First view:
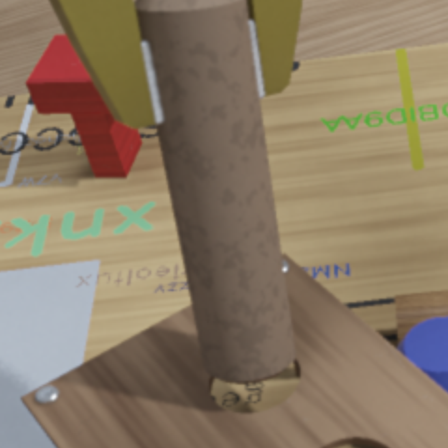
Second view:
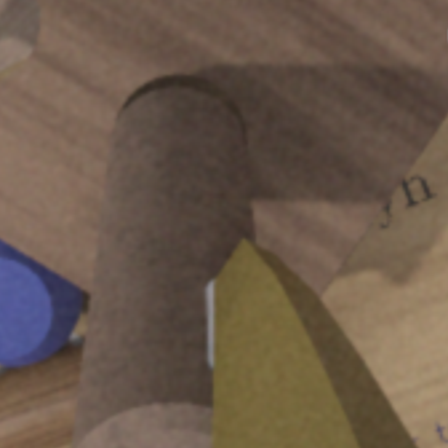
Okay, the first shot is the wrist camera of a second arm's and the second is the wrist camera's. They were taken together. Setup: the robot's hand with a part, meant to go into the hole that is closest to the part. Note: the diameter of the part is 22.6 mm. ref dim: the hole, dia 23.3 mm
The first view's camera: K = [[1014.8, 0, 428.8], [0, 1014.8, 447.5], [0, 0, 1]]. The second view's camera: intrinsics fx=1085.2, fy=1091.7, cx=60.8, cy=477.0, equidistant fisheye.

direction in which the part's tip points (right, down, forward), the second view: [0.09, -0.68, 0.73]
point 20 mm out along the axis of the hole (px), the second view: (169, 159)
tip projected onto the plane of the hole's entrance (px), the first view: (254, 378)
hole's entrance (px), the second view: (180, 140)
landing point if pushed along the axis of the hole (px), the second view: (179, 140)
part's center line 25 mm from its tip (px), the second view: (177, 215)
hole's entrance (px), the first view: (254, 378)
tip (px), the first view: (250, 365)
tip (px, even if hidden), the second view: (177, 144)

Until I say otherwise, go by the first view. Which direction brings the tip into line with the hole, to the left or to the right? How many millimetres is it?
0 mm
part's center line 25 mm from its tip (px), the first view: (234, 271)
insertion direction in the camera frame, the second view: [0.19, -0.44, 0.88]

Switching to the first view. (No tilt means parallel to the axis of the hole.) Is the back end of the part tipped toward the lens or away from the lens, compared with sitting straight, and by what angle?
Away from the lens, 16°

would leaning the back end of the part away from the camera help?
no

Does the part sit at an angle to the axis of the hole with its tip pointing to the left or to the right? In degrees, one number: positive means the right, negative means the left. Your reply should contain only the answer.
-6
